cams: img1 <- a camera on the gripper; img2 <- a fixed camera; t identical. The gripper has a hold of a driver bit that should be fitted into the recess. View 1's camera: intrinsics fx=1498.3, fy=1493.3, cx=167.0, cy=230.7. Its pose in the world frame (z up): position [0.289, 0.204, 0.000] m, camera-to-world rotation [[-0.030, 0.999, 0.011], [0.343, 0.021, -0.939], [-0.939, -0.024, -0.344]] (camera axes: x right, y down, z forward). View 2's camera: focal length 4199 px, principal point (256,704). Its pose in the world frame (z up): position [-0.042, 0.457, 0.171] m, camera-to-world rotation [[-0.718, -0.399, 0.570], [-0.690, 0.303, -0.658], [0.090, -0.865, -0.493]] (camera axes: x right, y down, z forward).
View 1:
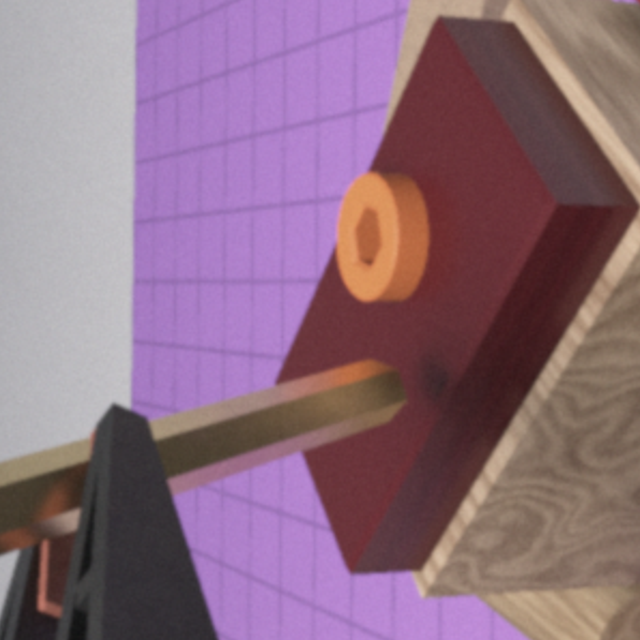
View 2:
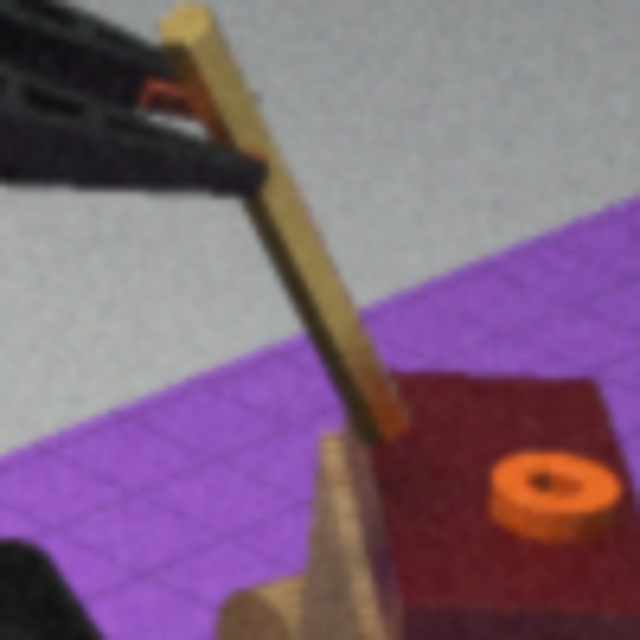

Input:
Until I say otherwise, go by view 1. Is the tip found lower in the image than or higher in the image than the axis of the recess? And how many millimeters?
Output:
lower, 21 mm
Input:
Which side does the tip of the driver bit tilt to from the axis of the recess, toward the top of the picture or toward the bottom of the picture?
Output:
up
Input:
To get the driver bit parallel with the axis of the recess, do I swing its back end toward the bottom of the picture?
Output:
no
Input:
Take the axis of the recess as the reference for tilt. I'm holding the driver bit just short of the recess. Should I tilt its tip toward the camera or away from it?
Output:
Toward the camera.
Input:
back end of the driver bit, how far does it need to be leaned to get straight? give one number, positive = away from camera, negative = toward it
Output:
+31°
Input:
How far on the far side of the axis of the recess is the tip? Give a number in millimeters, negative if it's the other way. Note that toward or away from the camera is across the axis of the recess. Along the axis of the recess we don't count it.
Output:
-15
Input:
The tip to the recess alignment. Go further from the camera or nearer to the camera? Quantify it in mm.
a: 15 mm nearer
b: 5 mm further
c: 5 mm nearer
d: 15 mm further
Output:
d
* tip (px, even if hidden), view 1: (381,389)
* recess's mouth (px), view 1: (364,236)
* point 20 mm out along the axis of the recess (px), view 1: (237,233)
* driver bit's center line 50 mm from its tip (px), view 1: (146,462)
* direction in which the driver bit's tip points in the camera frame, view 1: [0.62, -0.08, 0.78]
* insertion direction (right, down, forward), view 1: [0.94, 0.02, 0.34]
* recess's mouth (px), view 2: (556,481)
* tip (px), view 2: (384,427)
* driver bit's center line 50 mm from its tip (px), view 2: (267,191)
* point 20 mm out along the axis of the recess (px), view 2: (574,358)
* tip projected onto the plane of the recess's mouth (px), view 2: (381,460)
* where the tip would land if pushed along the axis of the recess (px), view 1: (416,389)
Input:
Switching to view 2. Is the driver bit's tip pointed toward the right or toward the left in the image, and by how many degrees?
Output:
Toward the right, 23°
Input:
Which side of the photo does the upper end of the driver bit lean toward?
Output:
The left.
